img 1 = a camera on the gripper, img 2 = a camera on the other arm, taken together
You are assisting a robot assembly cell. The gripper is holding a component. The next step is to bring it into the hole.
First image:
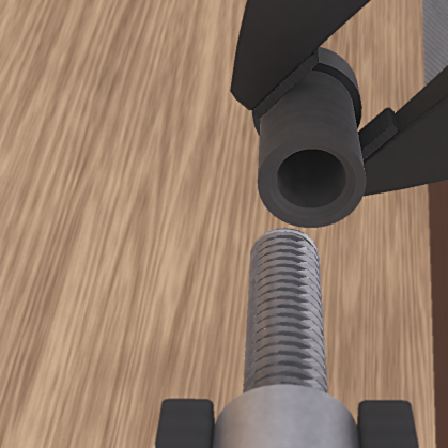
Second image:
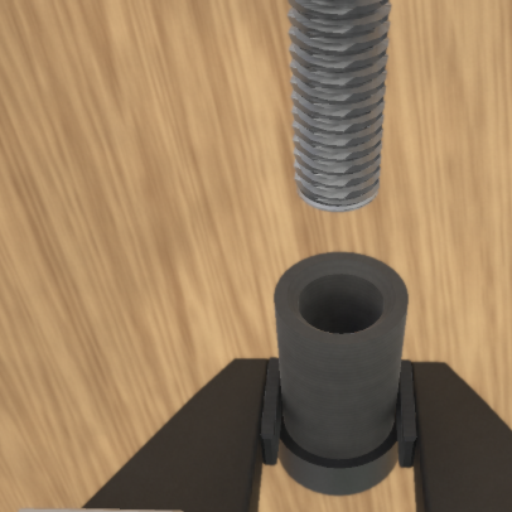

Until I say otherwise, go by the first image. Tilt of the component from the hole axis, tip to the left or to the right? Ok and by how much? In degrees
0°
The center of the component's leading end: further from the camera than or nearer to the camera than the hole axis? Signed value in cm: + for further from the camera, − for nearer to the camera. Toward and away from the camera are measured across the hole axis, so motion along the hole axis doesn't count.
0.52
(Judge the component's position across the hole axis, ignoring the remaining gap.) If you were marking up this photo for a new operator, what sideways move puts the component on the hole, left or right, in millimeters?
Right, 4.3 mm
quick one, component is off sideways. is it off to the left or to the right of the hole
to the left
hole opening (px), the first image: (311, 183)
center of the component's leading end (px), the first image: (284, 254)
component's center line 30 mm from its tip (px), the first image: (285, 418)
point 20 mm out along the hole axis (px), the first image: (316, 265)
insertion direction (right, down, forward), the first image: [0.04, -0.53, 0.85]
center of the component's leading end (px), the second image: (337, 188)
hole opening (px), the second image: (341, 295)
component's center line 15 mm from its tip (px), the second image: (338, 60)
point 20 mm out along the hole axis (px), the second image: (344, 146)
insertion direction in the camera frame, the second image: [-0.01, 0.65, 0.76]
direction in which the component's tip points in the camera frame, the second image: [-0.01, 0.65, 0.76]
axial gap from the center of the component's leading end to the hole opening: 1.05 cm
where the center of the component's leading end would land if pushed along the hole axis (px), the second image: (336, 258)
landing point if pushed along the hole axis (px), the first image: (284, 213)
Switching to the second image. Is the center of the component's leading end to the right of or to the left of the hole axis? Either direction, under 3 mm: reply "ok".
ok
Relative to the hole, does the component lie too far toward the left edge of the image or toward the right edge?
It lies too far toward the left edge.
